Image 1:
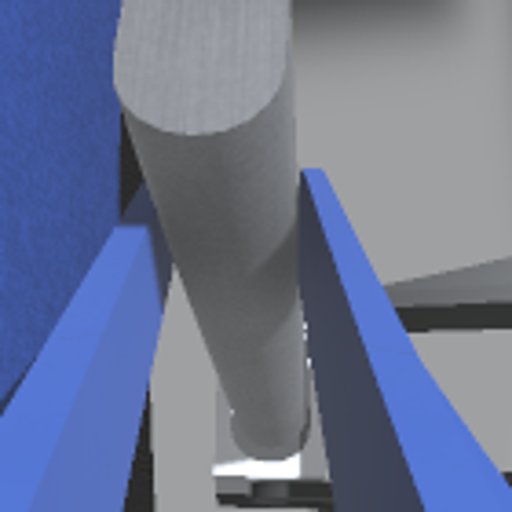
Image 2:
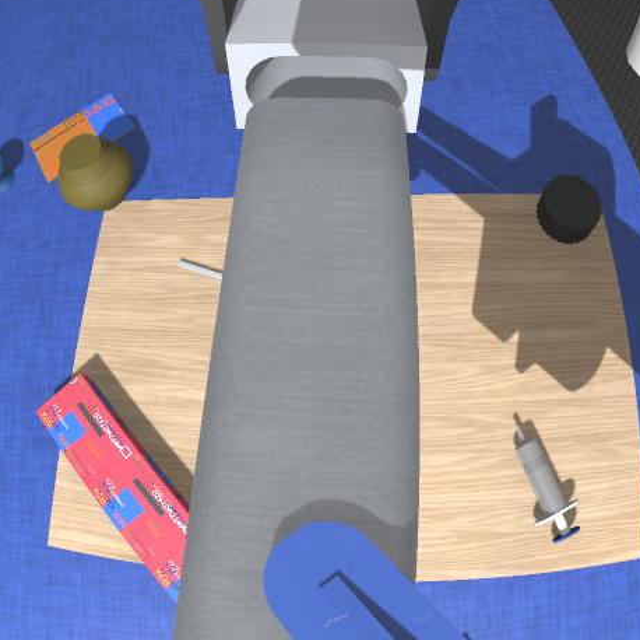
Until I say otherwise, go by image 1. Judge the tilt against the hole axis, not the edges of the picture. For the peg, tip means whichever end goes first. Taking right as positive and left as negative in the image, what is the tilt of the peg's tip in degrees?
5.3°
